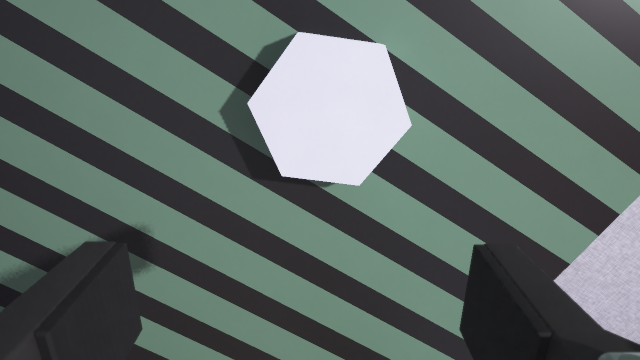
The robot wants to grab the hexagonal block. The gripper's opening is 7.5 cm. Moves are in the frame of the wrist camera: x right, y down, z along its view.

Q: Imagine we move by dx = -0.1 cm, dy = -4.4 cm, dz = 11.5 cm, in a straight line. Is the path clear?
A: No

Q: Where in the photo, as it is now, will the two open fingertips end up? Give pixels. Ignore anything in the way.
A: [236, 140] and [382, 141]

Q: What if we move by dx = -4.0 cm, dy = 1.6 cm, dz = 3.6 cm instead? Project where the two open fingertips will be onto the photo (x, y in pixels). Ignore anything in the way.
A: [60, 306] and [297, 306]

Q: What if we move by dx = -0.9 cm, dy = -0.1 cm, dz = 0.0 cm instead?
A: [95, 281] and [425, 282]

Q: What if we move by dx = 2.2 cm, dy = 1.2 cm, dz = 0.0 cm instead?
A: [234, 339] and [562, 340]

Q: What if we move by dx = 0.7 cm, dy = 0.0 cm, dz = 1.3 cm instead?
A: [185, 273] and [475, 274]
